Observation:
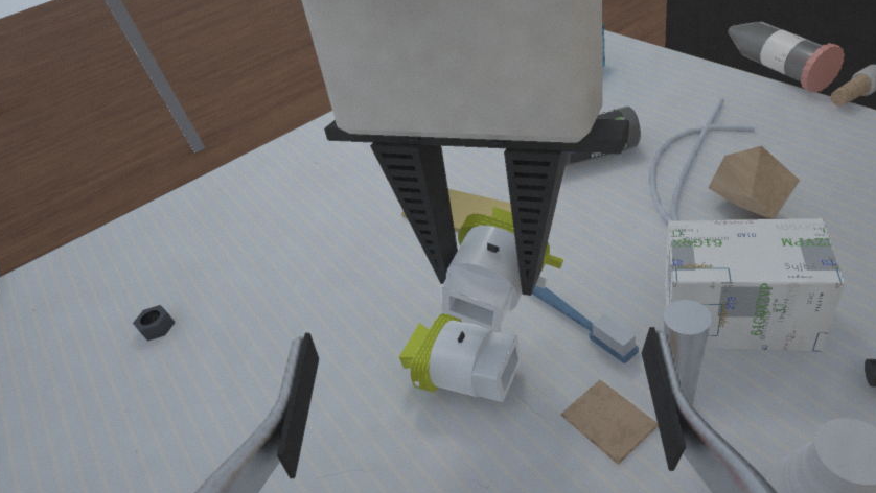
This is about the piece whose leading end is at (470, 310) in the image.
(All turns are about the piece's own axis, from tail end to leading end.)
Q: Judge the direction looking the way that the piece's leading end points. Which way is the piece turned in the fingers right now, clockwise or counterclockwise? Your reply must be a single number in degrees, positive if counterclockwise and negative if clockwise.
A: 15
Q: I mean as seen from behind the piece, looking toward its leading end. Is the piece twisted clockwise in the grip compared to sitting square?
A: no
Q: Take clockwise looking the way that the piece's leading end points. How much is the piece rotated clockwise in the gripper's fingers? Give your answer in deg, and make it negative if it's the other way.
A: -15
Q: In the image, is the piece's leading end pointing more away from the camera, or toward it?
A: toward
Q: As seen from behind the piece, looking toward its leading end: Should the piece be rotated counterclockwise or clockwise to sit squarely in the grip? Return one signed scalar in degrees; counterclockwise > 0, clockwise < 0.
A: -15
